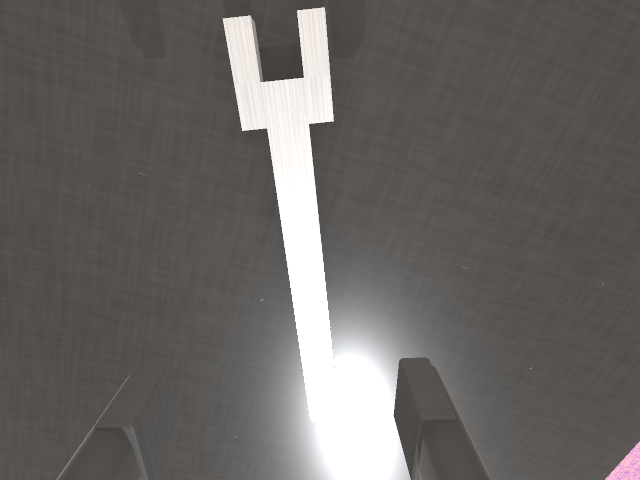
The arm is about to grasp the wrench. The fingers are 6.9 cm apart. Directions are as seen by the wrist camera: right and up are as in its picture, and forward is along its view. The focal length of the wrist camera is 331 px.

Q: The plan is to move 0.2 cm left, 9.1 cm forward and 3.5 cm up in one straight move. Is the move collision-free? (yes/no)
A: no
